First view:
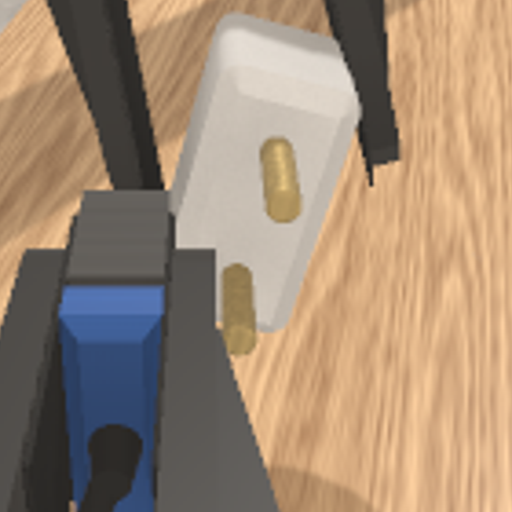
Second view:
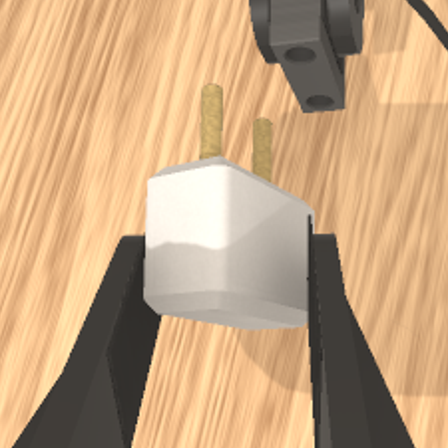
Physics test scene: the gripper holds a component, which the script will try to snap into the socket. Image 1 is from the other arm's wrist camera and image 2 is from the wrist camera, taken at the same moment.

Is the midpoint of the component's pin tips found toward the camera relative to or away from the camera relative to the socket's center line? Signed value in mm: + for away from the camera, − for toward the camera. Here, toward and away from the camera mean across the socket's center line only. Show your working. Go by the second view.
The second view: tip at (238, 105), socket at (310, 80)
The first view: tip at (261, 277), socket at (131, 297)
Let g be the gap along the axis, d the offset away from the second view's camera, and s the offset to the right in the second view
s ≈ -14.8 mm
In the second view it looks 5.3 mm out along the axis: 0.87 g + 0.5 d + 0.03 s = 5.3
In the first view it looks 4.0 mm out along the axis: 0.54 g - 0.77 d - 0.34 s = 4.0
Solving: g = 4.2 mm, d = 4.3 mm
=> 4.3
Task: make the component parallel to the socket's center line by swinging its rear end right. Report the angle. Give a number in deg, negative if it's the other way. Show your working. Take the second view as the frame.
Tip at (238, 105)
30 mm back along its center line: (236, 242)
If it were straight, that would be at (231, 240)
The difference has a component of 4.2 px right
At about 4.95 px/mm, that's 4.2 / 4.95 = 0.8 mm
Its rear end leans asin(0.8 / 30) = 2° that way, so its tip points left
=> -2
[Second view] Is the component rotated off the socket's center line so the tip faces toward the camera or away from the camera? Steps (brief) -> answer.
Tip at (238, 105)
30 mm back along its center line: (236, 242)
If it were straight, that would be at (231, 240)
The difference has a component of 2.4 px away from the camera
At about 1.43 px/mm, that's 2.4 / 1.43 = 1.7 mm
Its rear end leans asin(1.7 / 30) = 3° that way, so its tip points toward the camera
=> toward
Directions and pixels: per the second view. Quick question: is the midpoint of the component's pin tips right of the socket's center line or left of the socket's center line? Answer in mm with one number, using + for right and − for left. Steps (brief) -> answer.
Tip at (238, 105), socket at (310, 80)
Gap along the axis ≈ 4.2 mm
Pushed straight in, it lands at (239, 87)
Its miss has a component of 70.2 px left
Scale that way ≈ 4.76 px/mm
Offset = 70.2 / 4.76 = 14.7 mm
=> -14.7
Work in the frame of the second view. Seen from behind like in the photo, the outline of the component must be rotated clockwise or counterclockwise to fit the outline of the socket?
clockwise
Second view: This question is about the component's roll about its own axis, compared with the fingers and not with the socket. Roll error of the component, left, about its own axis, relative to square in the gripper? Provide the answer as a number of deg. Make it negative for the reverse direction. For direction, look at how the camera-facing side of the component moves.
30
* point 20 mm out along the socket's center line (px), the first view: (140, 215)
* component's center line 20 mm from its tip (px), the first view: (255, 207)
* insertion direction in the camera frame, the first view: [0.00, 0.53, -0.85]
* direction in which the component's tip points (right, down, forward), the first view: [0.01, 0.48, -0.88]
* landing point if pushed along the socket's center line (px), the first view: (262, 296)
